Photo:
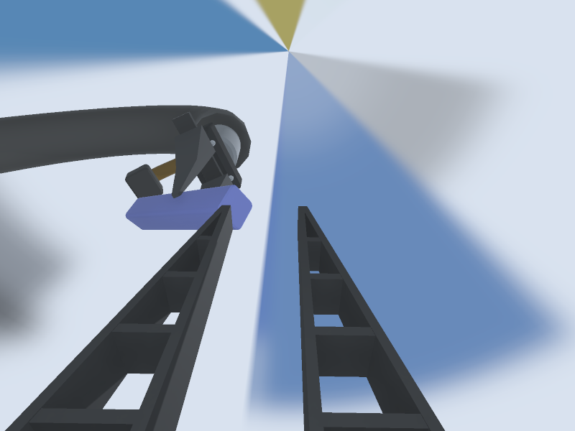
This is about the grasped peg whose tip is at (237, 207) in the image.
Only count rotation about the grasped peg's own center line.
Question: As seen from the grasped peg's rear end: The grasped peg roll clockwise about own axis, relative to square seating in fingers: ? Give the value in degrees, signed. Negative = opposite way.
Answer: +18
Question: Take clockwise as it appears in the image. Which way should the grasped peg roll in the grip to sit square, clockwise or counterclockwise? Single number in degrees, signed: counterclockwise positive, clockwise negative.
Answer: -18
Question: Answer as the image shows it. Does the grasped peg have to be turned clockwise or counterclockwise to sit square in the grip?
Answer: clockwise
